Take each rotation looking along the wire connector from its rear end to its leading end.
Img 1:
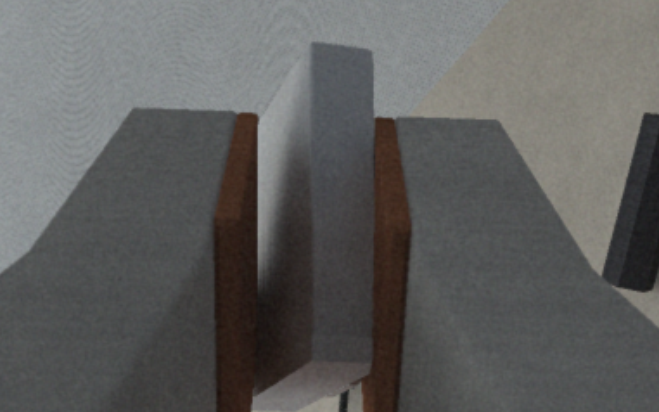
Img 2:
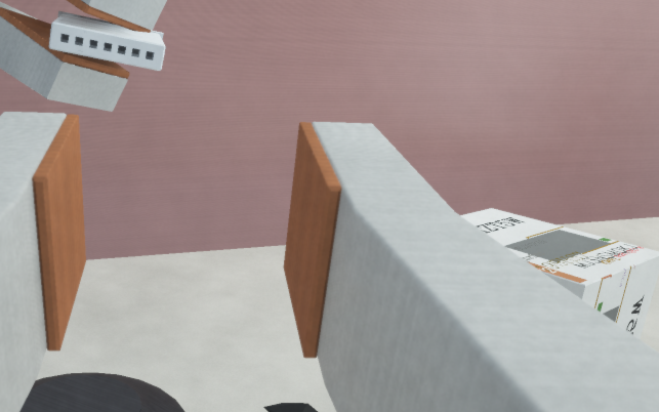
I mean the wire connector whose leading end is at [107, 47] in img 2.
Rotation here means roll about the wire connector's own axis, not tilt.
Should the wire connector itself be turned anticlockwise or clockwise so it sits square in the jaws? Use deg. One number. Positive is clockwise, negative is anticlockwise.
-16.4
